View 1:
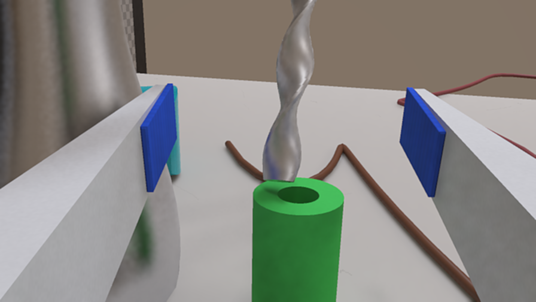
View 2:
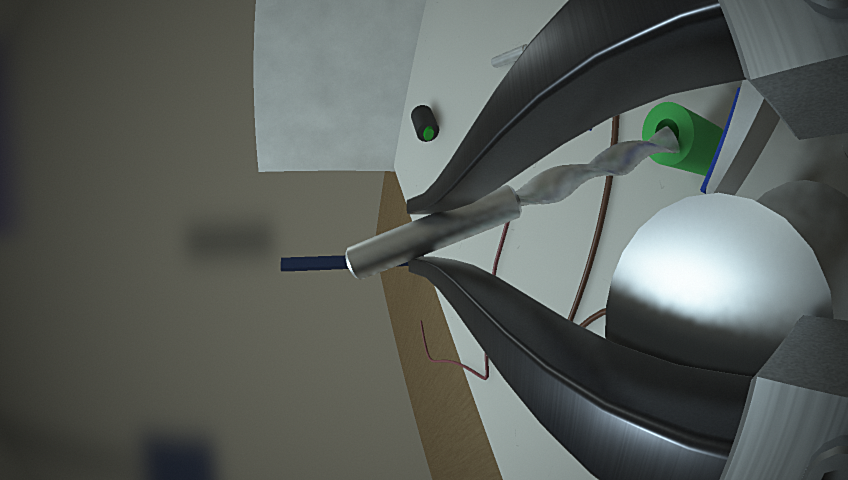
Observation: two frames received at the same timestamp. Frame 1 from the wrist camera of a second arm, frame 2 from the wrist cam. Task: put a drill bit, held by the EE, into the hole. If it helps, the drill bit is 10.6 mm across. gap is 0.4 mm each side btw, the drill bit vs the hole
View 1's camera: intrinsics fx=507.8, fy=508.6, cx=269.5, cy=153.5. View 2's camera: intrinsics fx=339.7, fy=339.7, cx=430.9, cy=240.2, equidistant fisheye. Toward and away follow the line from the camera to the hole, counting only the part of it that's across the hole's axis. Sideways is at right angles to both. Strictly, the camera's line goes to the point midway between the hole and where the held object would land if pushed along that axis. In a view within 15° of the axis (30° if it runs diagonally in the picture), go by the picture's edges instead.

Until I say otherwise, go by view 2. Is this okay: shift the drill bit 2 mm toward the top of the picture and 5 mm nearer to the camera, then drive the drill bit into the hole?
No. That move goes the wrong way. Tilt the drill bit's back end 28° toward the top of the picture and 10° nearer to the camera, pivoting on its leading end. Move the drill bit 2 mm toward the top of the picture and 5 mm further from the camera. Then push it straight in.

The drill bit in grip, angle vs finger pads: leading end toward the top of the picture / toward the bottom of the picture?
up
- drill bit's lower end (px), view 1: (278, 181)
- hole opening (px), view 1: (298, 194)
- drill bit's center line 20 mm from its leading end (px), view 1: (288, 109)
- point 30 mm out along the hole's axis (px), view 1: (303, 84)
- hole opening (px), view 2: (666, 133)
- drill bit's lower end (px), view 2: (672, 139)
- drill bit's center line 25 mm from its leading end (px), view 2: (622, 158)
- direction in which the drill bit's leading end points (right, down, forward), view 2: [0.93, -0.37, -0.05]
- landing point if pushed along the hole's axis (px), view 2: (676, 141)
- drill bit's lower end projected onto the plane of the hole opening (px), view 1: (278, 192)
